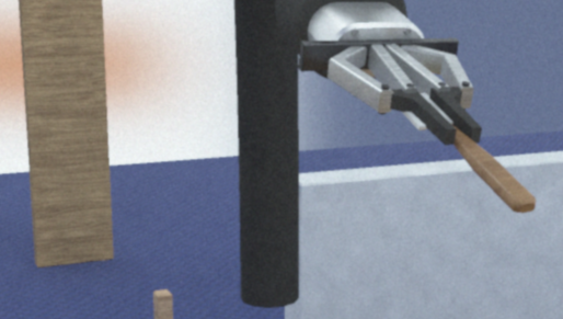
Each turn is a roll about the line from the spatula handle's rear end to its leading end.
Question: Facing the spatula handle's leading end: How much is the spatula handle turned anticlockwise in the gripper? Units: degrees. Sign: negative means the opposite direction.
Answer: 5
